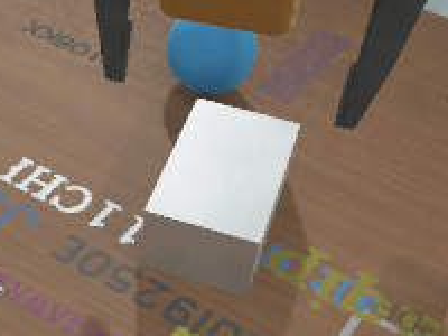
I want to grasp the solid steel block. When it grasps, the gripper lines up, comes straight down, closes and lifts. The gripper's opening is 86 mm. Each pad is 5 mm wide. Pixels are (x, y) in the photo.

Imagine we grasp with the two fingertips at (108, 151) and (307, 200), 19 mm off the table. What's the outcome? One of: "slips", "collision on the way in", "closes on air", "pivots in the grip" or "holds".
holds
